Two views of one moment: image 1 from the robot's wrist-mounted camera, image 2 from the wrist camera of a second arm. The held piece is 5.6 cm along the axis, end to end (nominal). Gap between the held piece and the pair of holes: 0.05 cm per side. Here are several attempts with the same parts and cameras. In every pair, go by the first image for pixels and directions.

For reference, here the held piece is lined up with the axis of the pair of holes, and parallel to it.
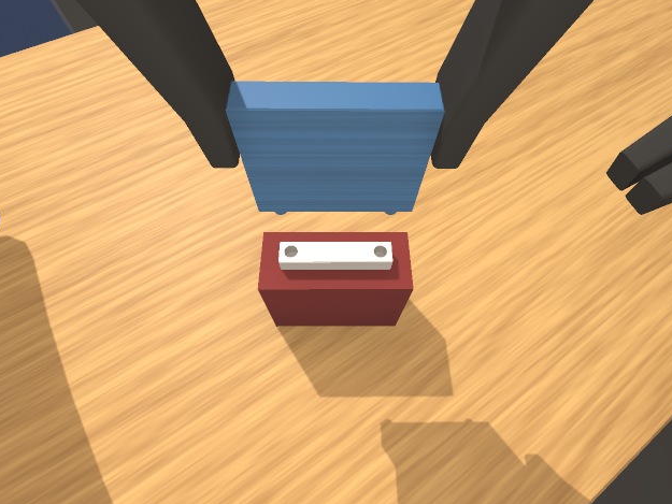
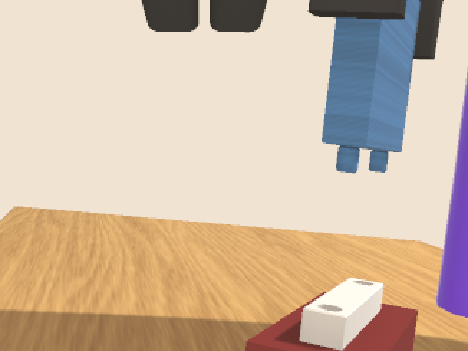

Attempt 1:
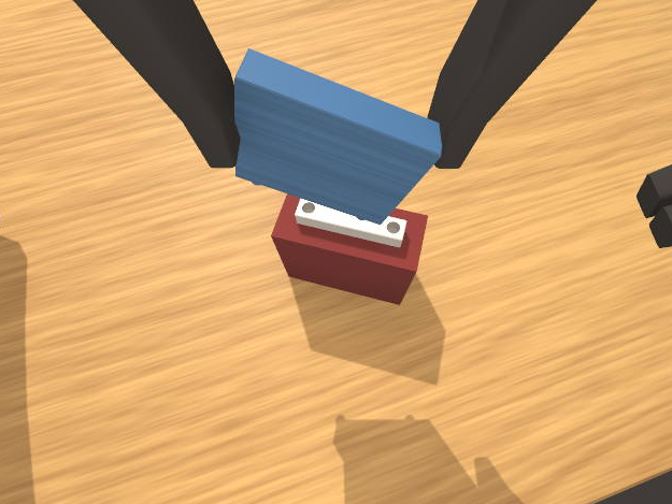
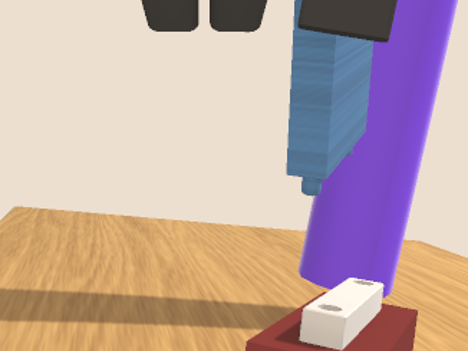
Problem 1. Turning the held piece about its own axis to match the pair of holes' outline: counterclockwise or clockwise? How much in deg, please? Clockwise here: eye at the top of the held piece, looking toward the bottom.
clockwise, 2.4 deg

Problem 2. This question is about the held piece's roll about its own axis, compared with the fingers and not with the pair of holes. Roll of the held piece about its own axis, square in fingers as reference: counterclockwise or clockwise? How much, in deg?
clockwise, 13.5 deg

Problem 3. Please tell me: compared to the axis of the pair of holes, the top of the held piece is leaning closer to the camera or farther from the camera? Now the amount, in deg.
closer, 4.2 deg

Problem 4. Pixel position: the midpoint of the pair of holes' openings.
(350, 217)

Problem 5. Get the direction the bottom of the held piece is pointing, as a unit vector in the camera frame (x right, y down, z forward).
[-0.26, 0.33, 0.91]
